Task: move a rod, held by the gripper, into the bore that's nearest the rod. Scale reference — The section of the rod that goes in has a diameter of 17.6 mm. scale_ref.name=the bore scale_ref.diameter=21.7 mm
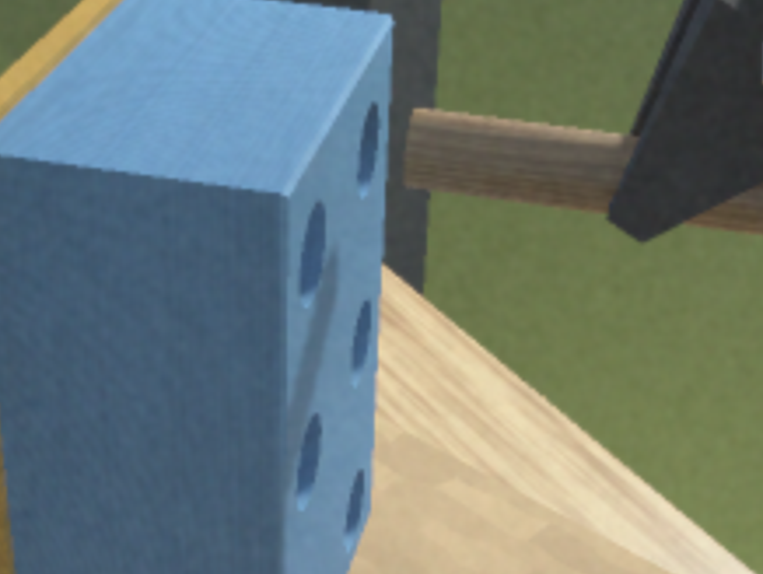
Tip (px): [411, 147]
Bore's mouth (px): [368, 150]
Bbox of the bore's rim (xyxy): [357, 102, 378, 198]
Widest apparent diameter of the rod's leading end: 80 px
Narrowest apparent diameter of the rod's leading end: 12 px
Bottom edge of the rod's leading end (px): [406, 187]
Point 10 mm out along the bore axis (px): [412, 156]
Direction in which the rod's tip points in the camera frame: [-0.98, -0.15, 0.12]

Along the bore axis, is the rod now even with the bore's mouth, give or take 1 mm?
No
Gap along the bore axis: 10.6 mm
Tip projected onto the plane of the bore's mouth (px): [365, 141]

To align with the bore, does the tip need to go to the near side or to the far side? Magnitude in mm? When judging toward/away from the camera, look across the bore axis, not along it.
Can't tell exactly from this view: probably between 8.0 mm to the near side and 11.0 mm to the far side. A closer look or another angle would help.

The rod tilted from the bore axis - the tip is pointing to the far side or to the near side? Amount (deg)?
0.0°

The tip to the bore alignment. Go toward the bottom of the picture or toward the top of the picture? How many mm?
1.8 mm down

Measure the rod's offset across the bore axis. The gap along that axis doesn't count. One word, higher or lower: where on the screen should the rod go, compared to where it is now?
lower
